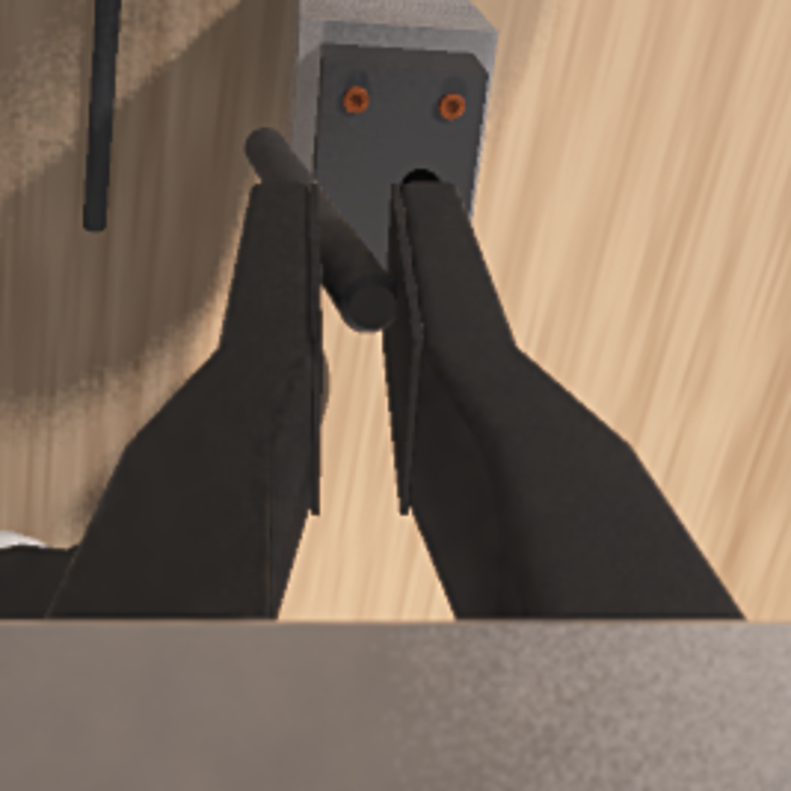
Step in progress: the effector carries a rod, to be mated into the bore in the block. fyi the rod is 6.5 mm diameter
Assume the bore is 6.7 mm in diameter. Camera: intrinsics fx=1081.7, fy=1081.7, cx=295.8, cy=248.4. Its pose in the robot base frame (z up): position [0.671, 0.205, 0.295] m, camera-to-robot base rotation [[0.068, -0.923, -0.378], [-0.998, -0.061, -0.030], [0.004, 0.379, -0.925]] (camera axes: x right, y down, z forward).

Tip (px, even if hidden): (264, 146)
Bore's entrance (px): (420, 188)
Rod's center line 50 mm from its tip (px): (337, 255)
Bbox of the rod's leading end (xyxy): [249, 131, 279, 161]
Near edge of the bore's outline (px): (418, 169)
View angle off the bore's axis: 20°
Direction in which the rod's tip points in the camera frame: [-0.19, -0.33, 0.92]
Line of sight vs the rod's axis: 17°
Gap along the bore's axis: 0.90 cm
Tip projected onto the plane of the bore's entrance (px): (265, 130)
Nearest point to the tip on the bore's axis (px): (426, 206)

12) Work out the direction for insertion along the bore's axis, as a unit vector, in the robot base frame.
[0.00, 0.00, -1.00]

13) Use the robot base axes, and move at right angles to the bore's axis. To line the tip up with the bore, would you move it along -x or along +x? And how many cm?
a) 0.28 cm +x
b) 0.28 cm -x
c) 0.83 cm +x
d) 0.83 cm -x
d

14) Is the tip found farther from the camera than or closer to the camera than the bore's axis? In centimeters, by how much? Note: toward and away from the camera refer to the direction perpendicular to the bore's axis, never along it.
Closer, 1.40 cm

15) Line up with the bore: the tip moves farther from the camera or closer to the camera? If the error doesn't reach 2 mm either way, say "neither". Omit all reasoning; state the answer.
Farther

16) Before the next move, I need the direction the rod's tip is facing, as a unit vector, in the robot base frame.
[-0.05, 0.19, -0.98]

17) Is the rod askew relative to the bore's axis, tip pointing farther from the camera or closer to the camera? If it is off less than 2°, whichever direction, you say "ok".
ok

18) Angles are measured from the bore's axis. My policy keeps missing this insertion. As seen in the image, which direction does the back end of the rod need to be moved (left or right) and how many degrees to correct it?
Left, 11 degrees

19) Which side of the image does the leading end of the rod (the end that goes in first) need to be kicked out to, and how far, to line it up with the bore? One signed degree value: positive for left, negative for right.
-11°
